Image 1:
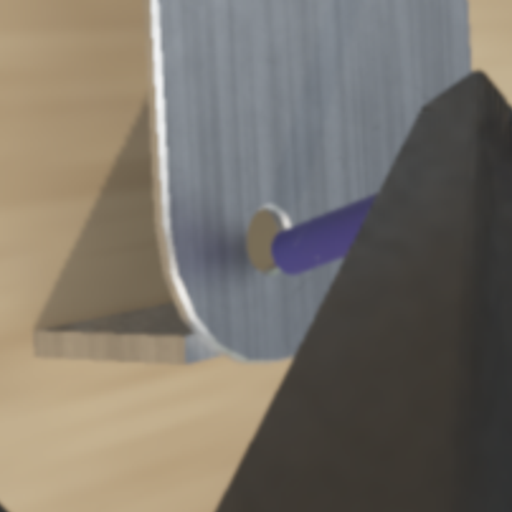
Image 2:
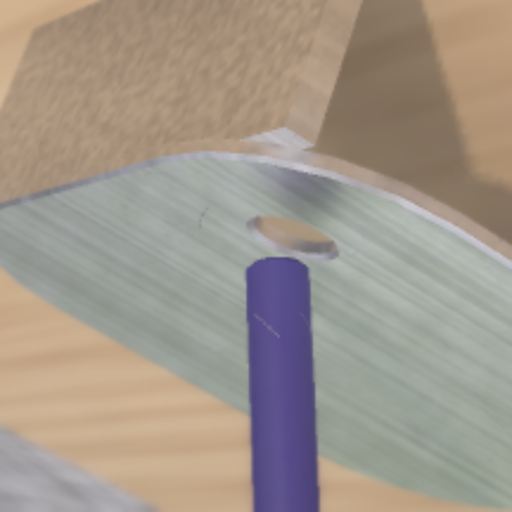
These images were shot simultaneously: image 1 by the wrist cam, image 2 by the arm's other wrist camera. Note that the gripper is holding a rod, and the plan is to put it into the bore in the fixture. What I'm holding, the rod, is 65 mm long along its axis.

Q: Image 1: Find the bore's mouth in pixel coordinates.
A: (269,240)

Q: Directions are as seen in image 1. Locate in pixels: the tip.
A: (287,253)

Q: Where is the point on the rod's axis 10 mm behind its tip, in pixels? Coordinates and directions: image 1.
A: (345,231)

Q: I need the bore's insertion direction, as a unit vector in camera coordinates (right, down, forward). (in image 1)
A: [-0.85, 0.05, 0.52]

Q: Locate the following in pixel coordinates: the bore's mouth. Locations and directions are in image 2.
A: (292,238)

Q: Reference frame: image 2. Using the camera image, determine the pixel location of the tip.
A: (277,266)

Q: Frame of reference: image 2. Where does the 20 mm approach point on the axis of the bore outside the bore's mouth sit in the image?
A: (219,466)

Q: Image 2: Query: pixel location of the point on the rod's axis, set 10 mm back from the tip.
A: (281,386)

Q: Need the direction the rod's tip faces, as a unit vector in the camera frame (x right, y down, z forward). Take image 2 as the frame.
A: [0.02, -0.87, 0.50]

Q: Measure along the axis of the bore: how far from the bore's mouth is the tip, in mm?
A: 3.4 mm

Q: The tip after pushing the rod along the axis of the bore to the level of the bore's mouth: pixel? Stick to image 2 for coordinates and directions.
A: (289,229)

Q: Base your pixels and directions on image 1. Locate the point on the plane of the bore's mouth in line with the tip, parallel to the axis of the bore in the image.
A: (263,253)

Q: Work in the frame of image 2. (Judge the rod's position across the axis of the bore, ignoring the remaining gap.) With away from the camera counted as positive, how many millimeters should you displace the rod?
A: 1.7 mm

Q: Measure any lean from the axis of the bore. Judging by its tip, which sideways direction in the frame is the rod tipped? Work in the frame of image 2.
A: Left

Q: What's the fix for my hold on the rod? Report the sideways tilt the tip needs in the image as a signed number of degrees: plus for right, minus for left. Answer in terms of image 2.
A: 19°

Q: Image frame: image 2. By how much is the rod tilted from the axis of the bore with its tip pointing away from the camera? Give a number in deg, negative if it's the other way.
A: 1

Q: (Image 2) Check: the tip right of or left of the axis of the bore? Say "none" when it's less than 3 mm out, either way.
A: none

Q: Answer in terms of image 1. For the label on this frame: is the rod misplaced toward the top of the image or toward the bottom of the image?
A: Bottom

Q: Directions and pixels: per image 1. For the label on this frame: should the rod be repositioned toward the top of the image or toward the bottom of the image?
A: Top
